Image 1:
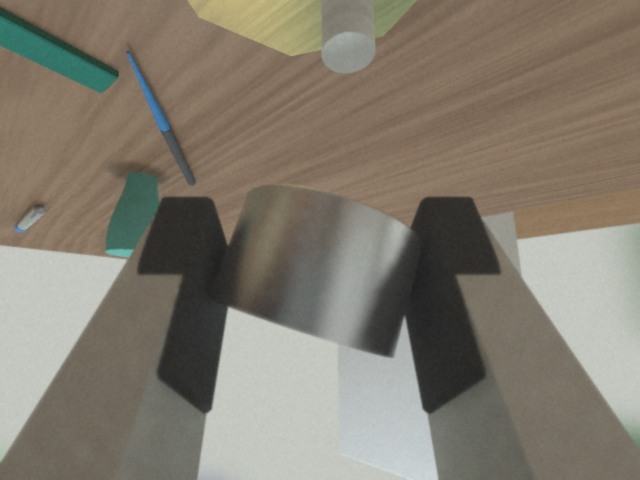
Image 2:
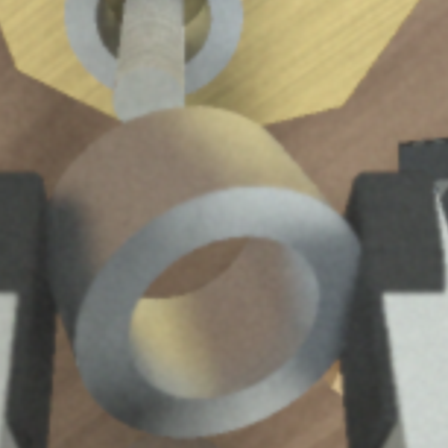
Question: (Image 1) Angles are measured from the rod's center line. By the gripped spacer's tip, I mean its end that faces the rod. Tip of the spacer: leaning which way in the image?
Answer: Right
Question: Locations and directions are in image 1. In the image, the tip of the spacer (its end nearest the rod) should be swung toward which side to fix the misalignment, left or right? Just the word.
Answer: left
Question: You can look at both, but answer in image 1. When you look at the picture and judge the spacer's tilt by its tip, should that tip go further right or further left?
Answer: The tip should go further left.
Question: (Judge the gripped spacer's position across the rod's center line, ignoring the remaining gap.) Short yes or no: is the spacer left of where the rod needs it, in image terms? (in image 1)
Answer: Yes
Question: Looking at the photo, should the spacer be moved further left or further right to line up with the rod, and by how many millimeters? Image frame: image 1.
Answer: Further right, 4 mm
